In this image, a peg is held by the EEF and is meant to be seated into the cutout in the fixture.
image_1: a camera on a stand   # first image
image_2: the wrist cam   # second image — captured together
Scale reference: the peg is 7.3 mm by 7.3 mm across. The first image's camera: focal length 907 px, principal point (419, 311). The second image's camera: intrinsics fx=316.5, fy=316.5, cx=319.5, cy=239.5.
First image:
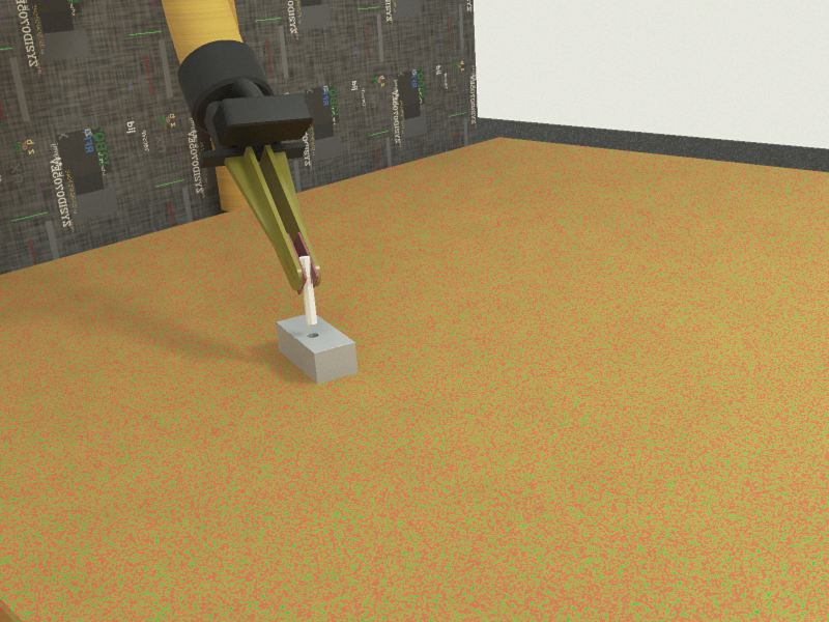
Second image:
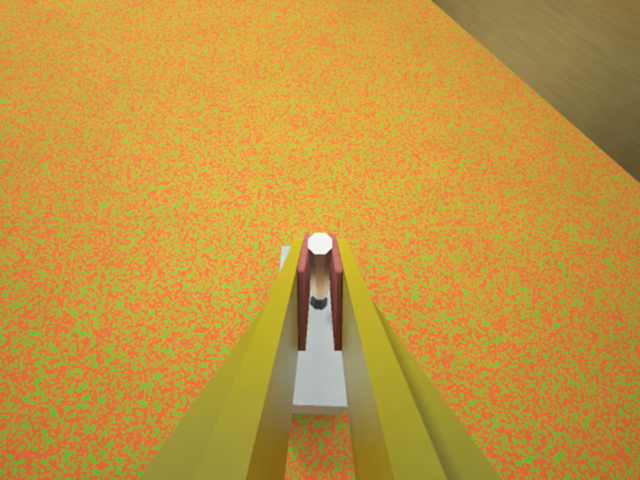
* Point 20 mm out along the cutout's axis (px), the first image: (310, 310)
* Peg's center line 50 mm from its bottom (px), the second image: (320, 243)
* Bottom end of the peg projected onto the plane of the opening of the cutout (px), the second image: (318, 300)
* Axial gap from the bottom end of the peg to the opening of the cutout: 9.8 mm
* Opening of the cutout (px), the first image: (312, 335)
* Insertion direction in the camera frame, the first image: [0.06, 0.93, 0.36]
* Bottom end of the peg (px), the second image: (320, 291)
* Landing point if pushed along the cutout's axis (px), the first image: (313, 335)
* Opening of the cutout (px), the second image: (319, 301)
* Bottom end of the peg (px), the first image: (311, 323)
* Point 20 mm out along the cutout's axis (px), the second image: (321, 281)
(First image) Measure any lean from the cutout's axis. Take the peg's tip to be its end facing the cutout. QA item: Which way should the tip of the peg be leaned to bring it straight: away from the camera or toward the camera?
The tip should be leaned 9° away from the camera.
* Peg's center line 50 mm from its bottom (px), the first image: (304, 257)
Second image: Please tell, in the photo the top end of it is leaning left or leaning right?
left
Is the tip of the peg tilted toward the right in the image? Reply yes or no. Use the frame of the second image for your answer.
yes
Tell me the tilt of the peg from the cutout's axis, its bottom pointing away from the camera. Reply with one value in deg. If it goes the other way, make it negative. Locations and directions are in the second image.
+9
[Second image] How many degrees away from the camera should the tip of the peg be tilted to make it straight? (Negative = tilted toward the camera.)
-9°
